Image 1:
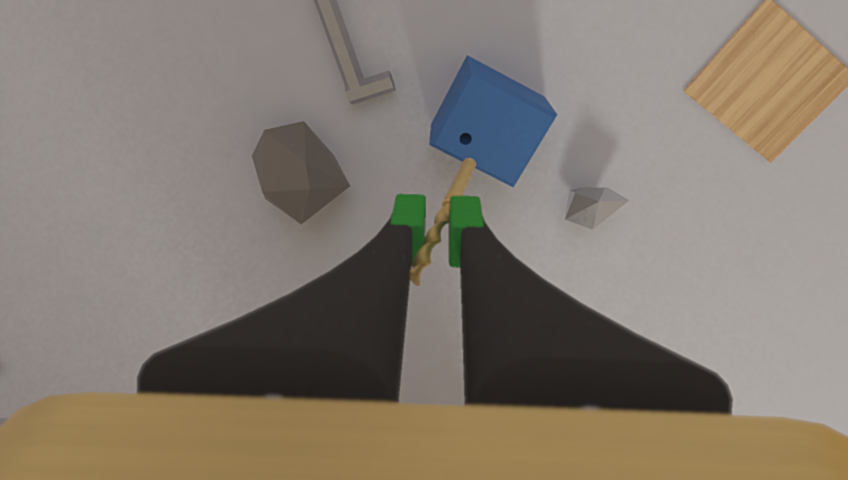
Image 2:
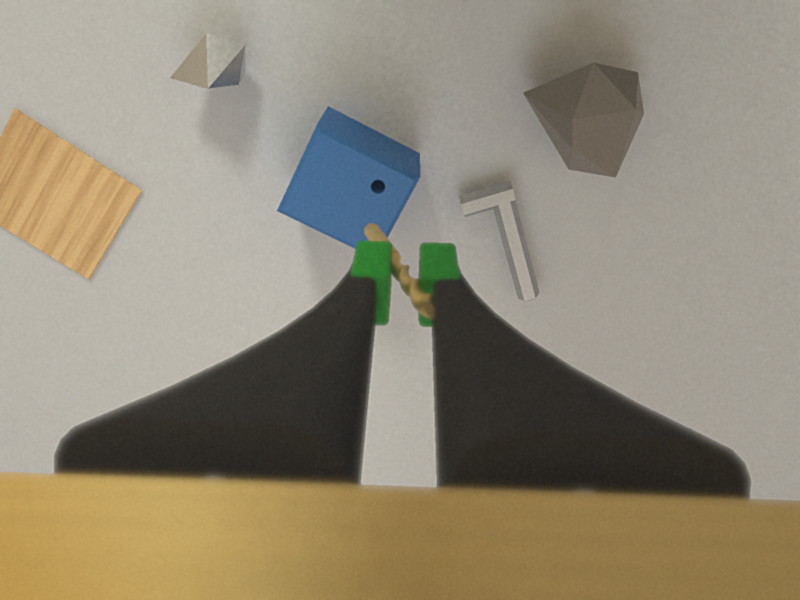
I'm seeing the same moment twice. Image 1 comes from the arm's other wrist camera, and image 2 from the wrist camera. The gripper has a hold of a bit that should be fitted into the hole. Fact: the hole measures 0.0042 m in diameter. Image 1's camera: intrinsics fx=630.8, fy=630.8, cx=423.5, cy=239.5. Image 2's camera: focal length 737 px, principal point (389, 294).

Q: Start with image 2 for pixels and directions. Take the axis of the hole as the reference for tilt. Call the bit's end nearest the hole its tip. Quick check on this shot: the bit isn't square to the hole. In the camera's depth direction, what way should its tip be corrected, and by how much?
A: Toward the camera, 8°

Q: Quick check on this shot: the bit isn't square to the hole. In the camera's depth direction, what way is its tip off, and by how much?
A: Away from the camera, 8°

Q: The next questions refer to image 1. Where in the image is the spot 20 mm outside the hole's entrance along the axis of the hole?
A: (467, 156)

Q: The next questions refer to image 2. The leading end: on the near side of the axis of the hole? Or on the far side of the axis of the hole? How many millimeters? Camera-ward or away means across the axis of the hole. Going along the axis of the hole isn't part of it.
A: 1.7 mm to the far side

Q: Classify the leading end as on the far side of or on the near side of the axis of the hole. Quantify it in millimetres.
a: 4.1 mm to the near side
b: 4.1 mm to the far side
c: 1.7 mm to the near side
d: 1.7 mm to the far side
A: d

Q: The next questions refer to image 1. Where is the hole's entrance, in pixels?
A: (465, 138)

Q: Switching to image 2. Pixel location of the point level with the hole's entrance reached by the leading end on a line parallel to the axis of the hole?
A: (377, 192)

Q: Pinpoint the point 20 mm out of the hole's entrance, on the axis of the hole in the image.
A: (374, 208)

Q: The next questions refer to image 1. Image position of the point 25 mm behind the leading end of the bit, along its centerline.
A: (450, 203)

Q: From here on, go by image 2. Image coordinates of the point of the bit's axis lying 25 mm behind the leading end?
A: (390, 256)

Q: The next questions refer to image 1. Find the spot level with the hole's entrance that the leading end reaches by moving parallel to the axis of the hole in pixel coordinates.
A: (466, 133)

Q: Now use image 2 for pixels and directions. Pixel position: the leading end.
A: (371, 230)

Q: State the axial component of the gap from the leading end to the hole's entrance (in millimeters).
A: 32.5

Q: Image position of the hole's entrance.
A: (378, 186)

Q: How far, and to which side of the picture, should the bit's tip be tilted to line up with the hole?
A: 11° to the right

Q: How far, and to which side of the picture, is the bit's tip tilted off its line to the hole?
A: 11° to the left

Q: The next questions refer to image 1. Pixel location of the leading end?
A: (469, 163)

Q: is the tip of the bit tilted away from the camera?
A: no

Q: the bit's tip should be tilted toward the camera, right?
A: no
